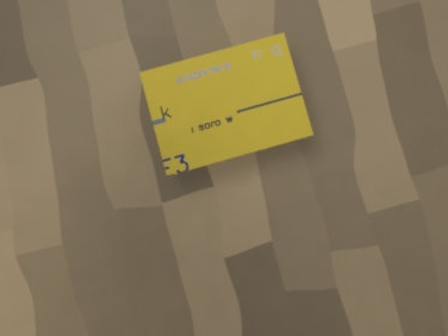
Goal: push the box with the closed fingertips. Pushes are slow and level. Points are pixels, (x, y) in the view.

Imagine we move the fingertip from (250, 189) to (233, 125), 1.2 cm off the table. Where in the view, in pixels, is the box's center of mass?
(227, 105)

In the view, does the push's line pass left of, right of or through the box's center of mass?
Through it

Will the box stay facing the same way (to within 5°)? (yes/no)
yes
